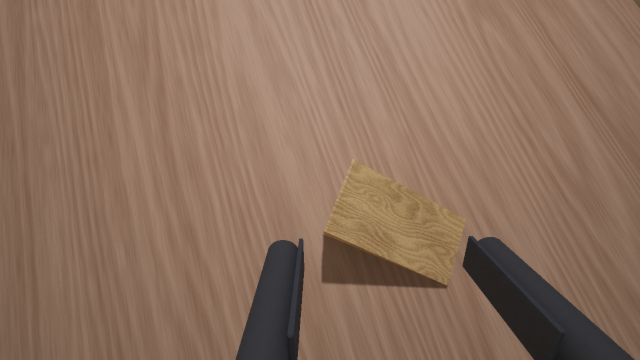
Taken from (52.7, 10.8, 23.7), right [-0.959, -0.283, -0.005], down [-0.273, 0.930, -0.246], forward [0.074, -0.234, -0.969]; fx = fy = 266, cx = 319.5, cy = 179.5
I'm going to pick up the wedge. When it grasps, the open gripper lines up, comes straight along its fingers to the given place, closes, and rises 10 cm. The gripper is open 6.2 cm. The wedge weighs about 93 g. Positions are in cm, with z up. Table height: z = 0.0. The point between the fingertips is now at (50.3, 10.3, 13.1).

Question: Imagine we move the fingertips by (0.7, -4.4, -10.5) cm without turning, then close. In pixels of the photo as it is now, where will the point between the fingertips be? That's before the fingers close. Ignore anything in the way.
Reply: (358, 193)

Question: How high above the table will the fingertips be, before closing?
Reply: 2.6 cm

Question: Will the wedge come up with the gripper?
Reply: No

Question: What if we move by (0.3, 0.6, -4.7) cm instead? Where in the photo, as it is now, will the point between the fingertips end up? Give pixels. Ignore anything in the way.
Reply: (357, 259)
